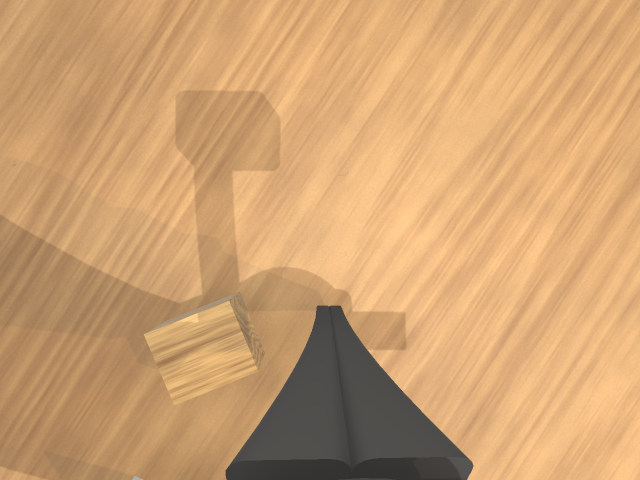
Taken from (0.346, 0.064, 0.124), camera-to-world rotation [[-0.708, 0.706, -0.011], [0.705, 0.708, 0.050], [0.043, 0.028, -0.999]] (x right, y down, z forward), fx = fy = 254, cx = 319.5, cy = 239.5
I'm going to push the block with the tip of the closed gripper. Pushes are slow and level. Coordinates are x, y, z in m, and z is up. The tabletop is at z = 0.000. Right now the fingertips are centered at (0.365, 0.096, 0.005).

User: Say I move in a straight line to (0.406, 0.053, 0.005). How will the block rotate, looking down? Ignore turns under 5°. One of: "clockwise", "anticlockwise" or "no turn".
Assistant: anticlockwise

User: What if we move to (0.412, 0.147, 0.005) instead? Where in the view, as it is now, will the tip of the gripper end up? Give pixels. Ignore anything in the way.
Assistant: (333, 454)

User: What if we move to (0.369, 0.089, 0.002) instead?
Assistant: (310, 303)

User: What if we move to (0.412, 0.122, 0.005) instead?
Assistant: (297, 418)
